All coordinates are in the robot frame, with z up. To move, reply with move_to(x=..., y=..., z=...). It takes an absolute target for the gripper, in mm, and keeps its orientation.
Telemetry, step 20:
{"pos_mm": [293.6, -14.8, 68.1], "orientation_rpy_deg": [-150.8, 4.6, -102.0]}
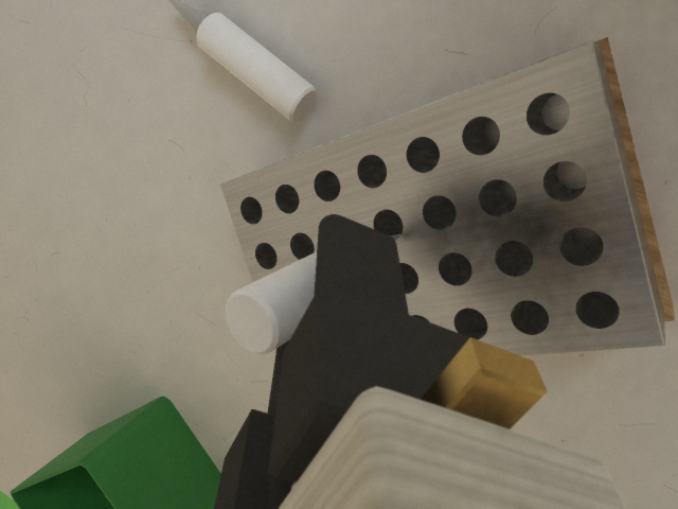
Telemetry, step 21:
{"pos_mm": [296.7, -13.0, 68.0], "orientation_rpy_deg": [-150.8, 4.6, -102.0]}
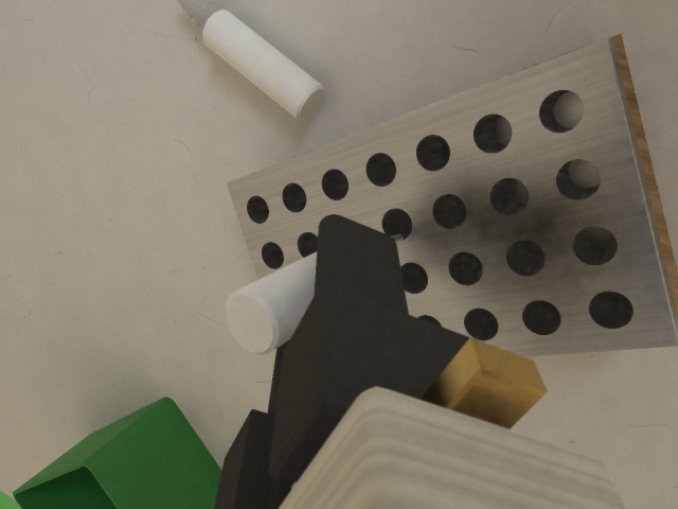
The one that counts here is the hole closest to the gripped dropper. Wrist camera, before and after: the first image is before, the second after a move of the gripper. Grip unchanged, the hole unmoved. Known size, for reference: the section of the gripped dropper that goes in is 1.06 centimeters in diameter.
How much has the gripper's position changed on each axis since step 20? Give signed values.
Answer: [3.1, 1.8, -0.1]
